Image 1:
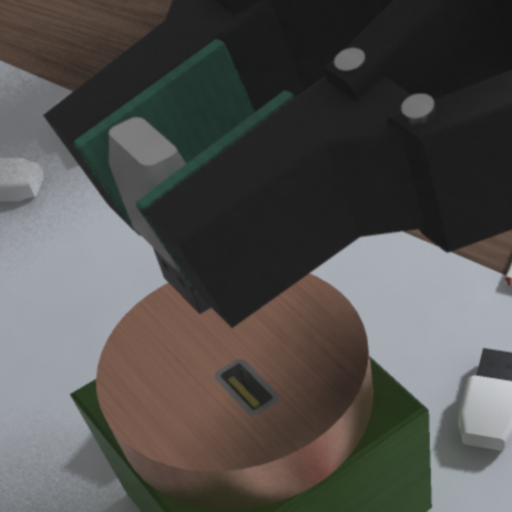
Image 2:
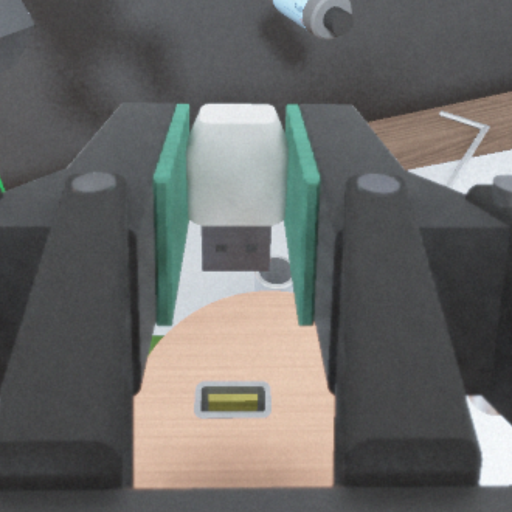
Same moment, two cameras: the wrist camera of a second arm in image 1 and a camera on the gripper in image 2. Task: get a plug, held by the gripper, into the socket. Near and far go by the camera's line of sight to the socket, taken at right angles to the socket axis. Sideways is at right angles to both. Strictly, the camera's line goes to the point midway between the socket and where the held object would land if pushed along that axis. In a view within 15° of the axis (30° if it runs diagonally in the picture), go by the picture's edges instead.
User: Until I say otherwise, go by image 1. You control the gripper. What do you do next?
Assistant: Shift the plug 0.41 cm right and 0.12 cm away from the camera. Then slide it straight in.
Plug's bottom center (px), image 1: (192, 290)
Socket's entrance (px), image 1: (246, 386)
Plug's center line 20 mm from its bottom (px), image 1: (162, 201)
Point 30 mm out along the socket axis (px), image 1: (215, 283)
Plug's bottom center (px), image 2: (236, 263)
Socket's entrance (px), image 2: (232, 399)
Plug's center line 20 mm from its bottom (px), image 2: (237, 172)
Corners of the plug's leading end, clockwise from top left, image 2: (203, 253), (268, 253), (270, 272), (201, 272)
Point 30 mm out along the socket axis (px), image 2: (234, 285)
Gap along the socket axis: 3.09 cm
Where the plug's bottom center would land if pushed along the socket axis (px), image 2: (234, 378)
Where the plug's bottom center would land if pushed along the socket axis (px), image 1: (228, 396)
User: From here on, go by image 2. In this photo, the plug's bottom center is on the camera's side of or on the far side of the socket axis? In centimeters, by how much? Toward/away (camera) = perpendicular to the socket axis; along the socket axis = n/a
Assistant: 0.43 cm to the far side
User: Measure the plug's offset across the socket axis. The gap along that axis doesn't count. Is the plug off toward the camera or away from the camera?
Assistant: away from the camera
